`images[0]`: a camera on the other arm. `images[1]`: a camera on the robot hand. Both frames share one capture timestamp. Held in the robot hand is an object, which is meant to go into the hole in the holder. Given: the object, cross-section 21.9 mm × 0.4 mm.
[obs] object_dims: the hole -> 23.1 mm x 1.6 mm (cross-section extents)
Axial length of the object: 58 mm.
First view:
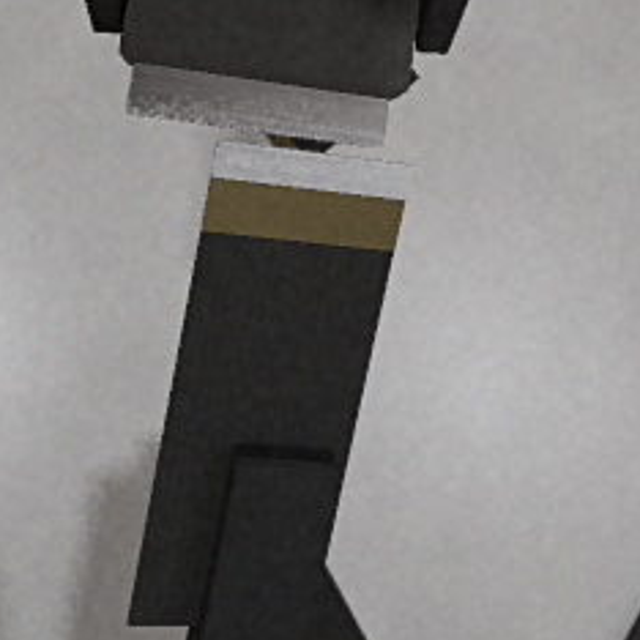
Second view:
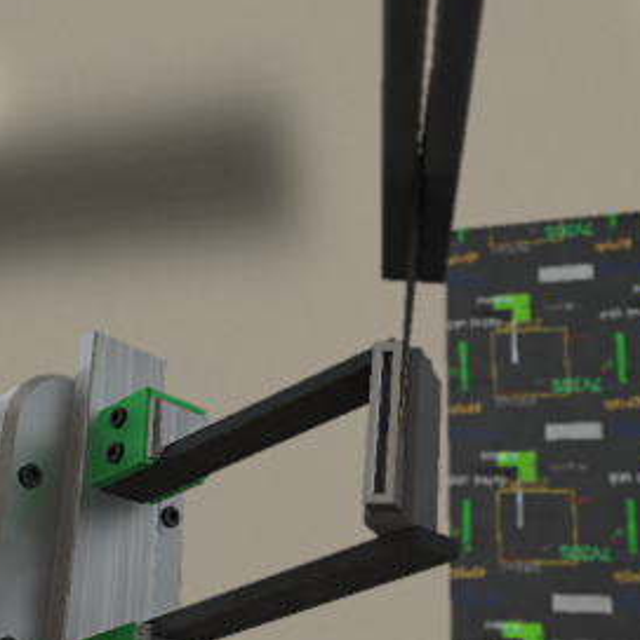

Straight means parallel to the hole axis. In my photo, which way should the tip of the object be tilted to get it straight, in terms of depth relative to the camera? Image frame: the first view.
Away from the camera
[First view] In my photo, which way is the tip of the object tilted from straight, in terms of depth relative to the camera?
Toward the camera
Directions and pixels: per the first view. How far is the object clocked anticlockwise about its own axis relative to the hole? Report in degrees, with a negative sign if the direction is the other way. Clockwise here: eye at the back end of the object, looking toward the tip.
-3.2
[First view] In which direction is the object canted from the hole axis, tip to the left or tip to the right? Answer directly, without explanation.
right
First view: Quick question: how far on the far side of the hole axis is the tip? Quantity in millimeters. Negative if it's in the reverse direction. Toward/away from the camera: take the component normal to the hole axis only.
5
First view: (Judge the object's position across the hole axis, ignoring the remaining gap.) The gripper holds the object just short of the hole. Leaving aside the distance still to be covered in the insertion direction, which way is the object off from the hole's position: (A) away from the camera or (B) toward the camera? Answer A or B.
A
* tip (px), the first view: [317, 152]
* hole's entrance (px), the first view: [254, 131]
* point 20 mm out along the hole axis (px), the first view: [227, 329]
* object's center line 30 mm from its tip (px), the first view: [265, 408]
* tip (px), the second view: [405, 367]
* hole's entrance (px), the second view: [382, 418]
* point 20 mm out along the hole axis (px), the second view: [344, 368]
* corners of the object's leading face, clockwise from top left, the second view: [411, 307], [414, 308], [400, 431], [397, 431]
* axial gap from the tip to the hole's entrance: 1 mm
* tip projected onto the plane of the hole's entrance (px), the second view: [407, 370]
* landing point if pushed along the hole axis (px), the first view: [319, 140]
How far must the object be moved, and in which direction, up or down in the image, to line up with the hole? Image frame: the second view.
8 mm down
